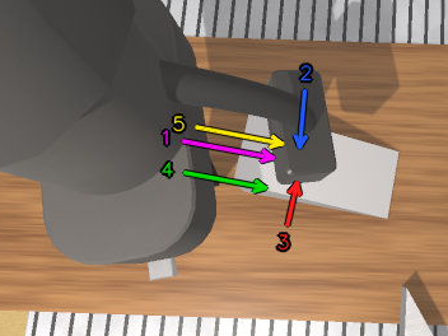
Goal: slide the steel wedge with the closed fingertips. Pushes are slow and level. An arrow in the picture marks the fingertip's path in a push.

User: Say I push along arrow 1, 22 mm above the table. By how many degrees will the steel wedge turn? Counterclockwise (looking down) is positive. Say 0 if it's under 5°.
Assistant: 0
